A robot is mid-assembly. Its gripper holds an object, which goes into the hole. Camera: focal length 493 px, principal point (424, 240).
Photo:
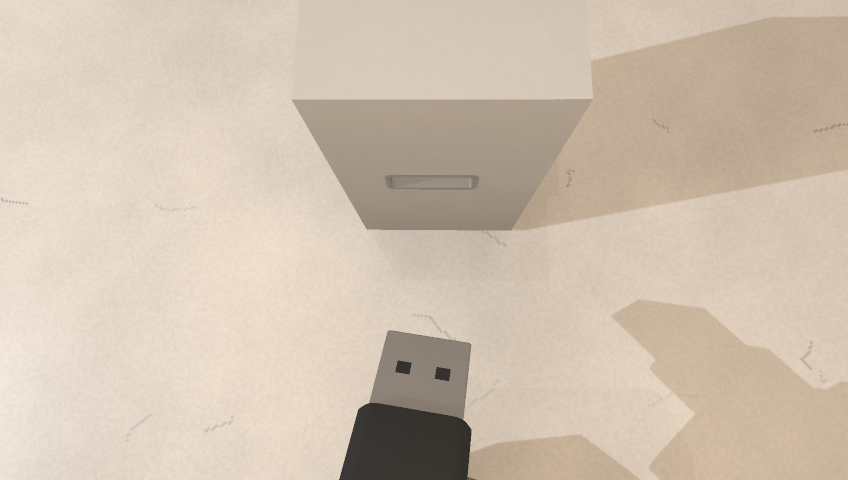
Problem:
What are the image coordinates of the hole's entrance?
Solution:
(431, 182)
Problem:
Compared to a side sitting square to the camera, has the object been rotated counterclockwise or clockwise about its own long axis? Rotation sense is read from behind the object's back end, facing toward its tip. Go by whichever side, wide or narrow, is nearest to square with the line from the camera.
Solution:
Counterclockwise
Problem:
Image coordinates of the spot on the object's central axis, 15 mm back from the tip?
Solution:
(410, 446)
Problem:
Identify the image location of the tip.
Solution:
(428, 344)
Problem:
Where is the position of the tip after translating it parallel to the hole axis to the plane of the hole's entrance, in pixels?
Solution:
(430, 185)
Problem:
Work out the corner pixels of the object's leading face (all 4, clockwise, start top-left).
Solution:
(387, 328), (471, 342), (468, 359), (387, 346)
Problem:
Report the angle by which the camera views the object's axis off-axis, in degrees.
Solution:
56°
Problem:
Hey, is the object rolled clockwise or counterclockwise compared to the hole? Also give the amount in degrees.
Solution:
Clockwise, 1°
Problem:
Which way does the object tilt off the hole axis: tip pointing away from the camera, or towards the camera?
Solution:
Away
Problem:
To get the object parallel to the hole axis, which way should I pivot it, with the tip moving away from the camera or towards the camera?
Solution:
Towards
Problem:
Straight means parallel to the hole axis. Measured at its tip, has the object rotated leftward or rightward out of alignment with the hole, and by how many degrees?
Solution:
Rightward, 8°
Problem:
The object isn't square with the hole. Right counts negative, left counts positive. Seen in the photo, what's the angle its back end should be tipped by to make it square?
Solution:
-8°
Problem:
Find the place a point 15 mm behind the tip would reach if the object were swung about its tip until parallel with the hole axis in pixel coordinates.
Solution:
(427, 456)
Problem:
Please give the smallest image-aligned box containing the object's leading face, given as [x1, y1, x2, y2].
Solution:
[387, 328, 471, 359]
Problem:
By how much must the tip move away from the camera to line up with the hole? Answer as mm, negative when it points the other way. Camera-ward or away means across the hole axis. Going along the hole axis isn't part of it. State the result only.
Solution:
-1.7
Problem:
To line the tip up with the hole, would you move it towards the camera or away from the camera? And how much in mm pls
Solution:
Towards, 1.7 mm
